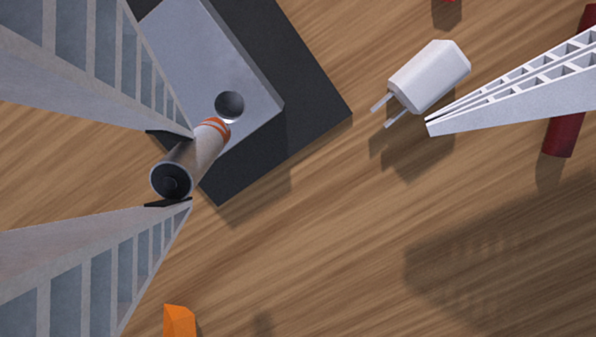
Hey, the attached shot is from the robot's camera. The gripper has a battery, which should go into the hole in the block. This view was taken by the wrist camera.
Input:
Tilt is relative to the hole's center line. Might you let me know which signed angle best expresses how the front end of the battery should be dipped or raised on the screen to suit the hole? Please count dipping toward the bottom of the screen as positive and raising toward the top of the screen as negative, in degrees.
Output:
+4°
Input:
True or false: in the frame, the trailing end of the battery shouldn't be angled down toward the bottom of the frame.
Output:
True
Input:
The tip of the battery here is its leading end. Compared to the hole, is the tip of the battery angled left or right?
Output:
Right.
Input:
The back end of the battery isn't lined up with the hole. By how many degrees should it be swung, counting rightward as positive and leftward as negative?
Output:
+3°
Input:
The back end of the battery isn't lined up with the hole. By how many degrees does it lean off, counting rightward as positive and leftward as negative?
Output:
-3°
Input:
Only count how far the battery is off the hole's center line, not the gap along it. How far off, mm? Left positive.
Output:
-3.1 mm
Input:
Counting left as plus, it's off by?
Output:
-3.1 mm
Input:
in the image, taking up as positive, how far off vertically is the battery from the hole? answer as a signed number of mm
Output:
-3.0 mm
